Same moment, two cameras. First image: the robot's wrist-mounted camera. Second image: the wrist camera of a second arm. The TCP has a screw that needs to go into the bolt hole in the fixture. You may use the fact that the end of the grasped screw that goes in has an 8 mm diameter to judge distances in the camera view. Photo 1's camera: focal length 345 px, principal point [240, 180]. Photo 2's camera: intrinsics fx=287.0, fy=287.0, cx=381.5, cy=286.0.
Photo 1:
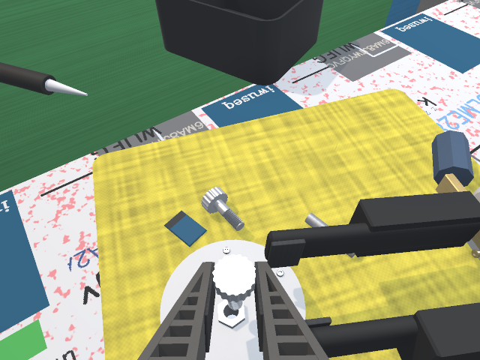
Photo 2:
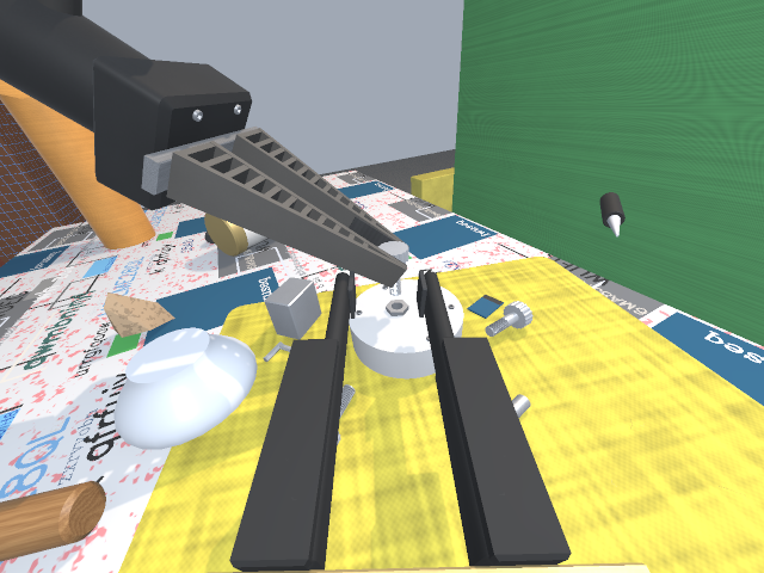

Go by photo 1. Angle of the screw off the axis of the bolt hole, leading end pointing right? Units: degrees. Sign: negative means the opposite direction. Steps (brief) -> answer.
Leading end at [235, 302]
30 mm back along its center line: [234, 278]
If it were straight, that would be at [233, 278]
The difference has a component of 1.0 px right
At about 2.25 px/mm, that's 1.0 / 2.25 = 0.4 mm
Its back end leans asin(0.4 / 30) = 1° that way, so its leading end points left
Final answer: -1
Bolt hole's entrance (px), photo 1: [231, 311]
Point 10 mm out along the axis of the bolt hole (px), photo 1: [230, 304]
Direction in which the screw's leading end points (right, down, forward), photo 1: [0.00, 0.64, 0.77]
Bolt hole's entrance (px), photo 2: [397, 305]
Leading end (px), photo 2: [395, 293]
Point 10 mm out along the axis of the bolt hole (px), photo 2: [396, 294]
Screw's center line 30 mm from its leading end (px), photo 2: [393, 253]
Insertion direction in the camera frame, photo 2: [0.08, 0.83, 0.56]
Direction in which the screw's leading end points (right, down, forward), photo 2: [0.08, 0.82, 0.57]
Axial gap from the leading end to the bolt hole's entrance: 13.0 mm
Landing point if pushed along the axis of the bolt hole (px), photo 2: [396, 308]
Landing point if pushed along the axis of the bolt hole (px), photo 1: [235, 311]
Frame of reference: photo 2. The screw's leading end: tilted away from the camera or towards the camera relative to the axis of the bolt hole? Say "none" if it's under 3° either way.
none
